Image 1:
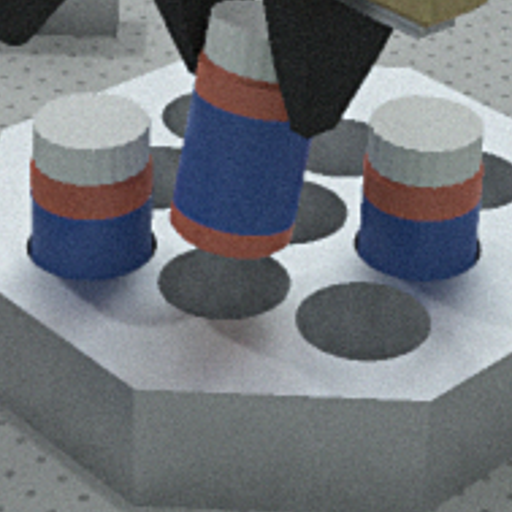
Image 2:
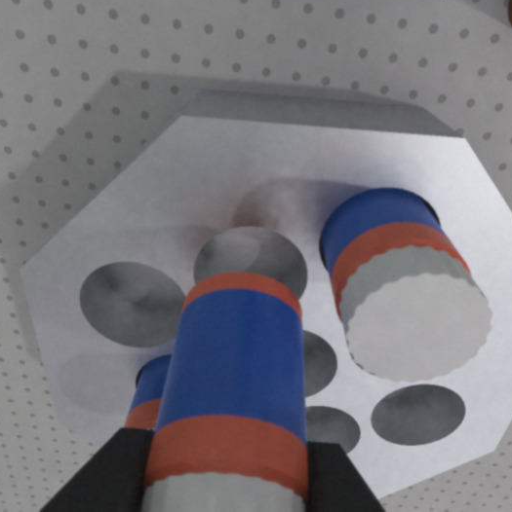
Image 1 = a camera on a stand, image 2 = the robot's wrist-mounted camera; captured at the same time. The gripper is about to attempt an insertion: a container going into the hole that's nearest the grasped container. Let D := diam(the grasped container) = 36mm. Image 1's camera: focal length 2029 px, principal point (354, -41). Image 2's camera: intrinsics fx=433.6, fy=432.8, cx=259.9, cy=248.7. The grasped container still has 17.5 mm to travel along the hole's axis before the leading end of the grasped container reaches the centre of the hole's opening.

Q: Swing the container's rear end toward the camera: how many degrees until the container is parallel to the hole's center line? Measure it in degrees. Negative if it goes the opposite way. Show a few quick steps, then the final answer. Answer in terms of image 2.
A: If it were straight, the container would be seen about 39° from end-on
It's seen about 50° from end-on
Its rear end leans 50 - 39 = 11° away from the camera, so its leading end points toward the camera
=> 11

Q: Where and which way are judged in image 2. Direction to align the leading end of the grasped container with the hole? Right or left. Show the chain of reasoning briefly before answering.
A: Leading end at (243, 308), hole at (250, 277)
Gap along the axis ≈ 17.5 mm
Pushed straight in, it lands at (246, 276)
Its miss has a component of 4.5 px left
Scale that way ≈ 2.93 px/mm
Offset = 4.5 / 2.93 = 1.5 mm
=> Right

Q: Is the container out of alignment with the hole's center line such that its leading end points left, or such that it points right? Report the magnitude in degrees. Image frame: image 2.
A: 0 deg
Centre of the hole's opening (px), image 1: (224, 281)
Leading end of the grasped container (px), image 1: (229, 233)
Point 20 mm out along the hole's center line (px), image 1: (226, 223)
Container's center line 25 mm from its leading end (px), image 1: (244, 154)
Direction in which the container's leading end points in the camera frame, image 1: [-0.20, 0.94, 0.28]
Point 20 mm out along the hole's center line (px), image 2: (247, 314)
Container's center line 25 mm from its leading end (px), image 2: (236, 381)
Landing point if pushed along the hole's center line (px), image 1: (227, 283)

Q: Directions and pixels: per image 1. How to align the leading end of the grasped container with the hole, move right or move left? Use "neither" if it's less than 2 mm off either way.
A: neither
